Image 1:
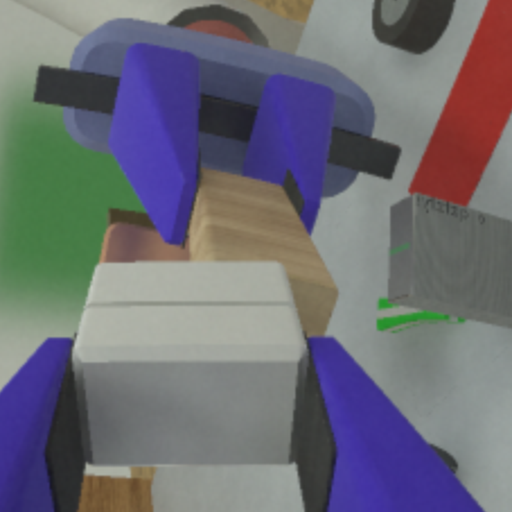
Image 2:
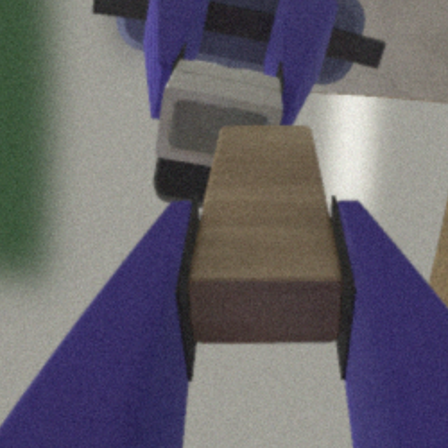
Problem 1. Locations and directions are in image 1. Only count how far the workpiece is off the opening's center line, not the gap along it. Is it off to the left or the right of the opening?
right
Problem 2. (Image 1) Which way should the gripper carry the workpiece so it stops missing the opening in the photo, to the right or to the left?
It should carry it to the left.
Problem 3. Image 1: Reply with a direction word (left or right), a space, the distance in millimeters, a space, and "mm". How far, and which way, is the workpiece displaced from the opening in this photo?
right 11.2 mm
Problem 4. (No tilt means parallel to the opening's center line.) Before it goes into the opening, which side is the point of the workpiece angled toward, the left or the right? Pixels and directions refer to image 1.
It's angled toward the right.
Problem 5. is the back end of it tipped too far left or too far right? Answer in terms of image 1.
left
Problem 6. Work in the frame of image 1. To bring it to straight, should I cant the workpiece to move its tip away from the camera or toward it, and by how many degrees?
Tip away from the camera, 3°
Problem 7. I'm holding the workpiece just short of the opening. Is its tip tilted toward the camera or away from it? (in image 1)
Toward the camera.
